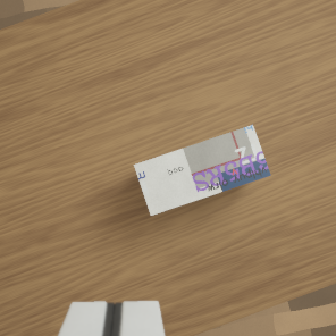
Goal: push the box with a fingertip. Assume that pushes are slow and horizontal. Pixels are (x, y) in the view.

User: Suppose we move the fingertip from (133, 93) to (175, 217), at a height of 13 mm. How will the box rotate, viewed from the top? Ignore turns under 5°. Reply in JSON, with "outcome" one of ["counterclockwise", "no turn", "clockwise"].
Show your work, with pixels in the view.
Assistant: In the view, it goes mostly down.
The center of mass is at (196, 174).
The push's line passes left of the center of mass.
Pushing down, left of the center of mass, turns it counterclockwise.
Answer: {"outcome": "counterclockwise"}
